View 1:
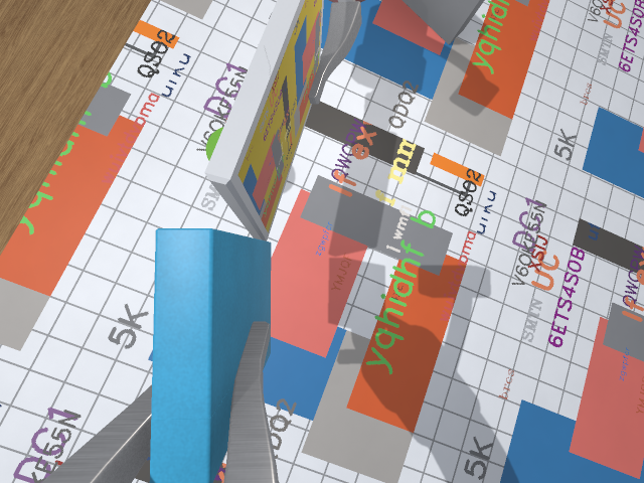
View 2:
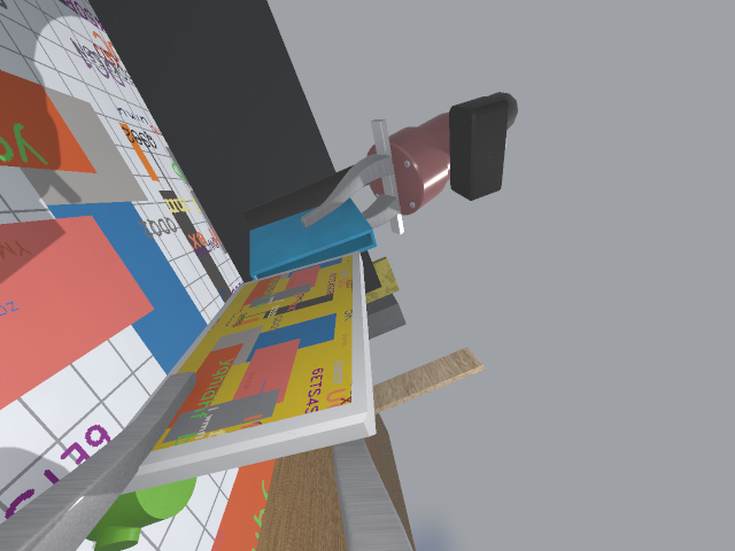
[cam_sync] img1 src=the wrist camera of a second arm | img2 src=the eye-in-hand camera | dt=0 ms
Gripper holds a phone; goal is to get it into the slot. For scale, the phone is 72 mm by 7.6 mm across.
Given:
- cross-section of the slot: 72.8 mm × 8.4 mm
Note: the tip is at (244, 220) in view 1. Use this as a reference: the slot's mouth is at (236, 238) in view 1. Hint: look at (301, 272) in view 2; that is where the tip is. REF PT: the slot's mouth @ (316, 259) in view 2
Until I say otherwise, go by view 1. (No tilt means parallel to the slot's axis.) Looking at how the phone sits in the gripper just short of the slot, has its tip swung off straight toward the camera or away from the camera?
Its tip has swung 7° toward the camera.
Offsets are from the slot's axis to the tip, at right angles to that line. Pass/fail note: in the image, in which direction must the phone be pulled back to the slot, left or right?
Left
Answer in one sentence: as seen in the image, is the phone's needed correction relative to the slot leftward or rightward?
Its needed correction is leftward.
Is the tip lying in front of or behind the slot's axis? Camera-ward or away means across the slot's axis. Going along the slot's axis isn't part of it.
Behind
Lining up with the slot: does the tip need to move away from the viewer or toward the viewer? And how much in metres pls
Toward, 0.010 m
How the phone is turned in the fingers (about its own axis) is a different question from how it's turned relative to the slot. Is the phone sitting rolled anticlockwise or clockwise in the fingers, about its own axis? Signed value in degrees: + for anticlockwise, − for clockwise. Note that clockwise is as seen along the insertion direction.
15
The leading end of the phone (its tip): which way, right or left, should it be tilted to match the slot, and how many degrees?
Right, 18°
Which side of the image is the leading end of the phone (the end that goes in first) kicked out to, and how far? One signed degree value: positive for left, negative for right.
18°
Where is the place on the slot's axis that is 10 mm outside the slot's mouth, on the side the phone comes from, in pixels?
(236, 211)
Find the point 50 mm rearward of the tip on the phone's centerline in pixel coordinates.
(280, 122)
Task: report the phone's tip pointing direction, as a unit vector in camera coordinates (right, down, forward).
[-0.25, 0.93, -0.25]
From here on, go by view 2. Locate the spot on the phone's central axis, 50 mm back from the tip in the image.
(283, 318)
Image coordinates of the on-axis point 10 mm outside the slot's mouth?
(319, 268)
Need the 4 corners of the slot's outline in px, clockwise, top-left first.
(255, 275), (370, 233), (373, 244), (261, 286)
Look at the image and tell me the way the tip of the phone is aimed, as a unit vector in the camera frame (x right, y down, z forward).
[-0.04, -0.40, 0.91]
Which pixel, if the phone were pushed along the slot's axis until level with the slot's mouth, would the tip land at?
(300, 265)
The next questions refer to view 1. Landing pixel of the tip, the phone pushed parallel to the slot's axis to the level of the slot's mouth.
(244, 239)
